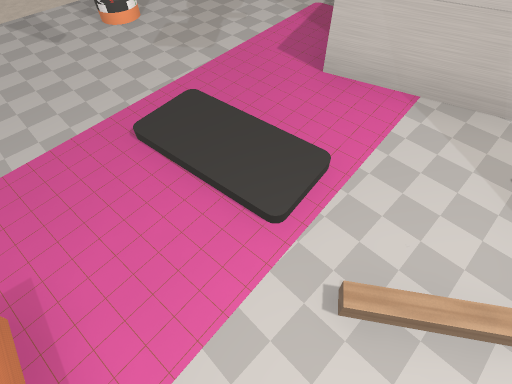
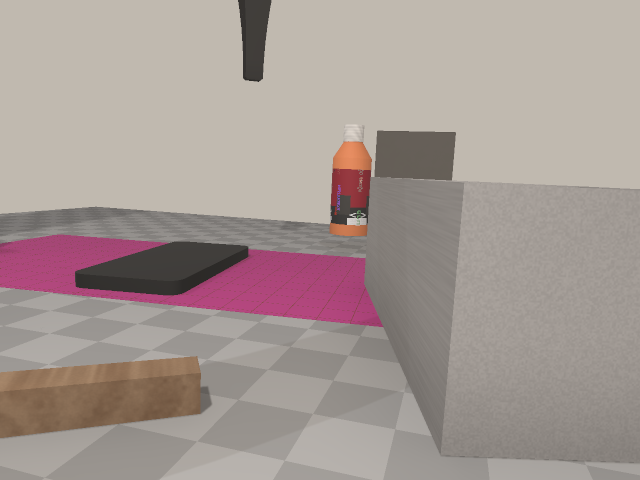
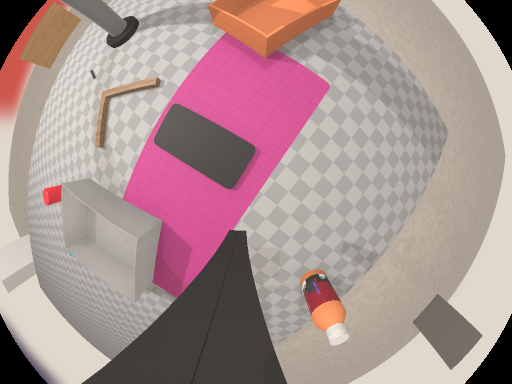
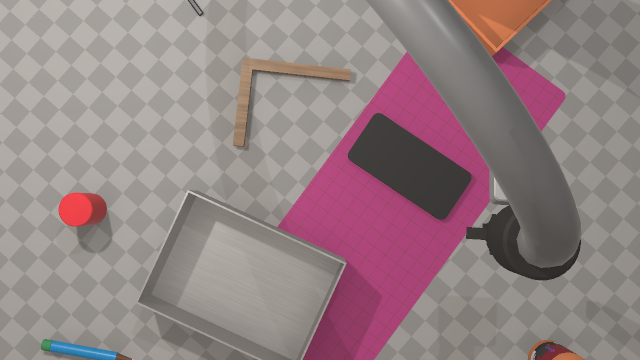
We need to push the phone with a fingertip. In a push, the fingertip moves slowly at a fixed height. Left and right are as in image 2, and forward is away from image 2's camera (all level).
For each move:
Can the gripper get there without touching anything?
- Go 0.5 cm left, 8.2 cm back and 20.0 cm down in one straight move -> No
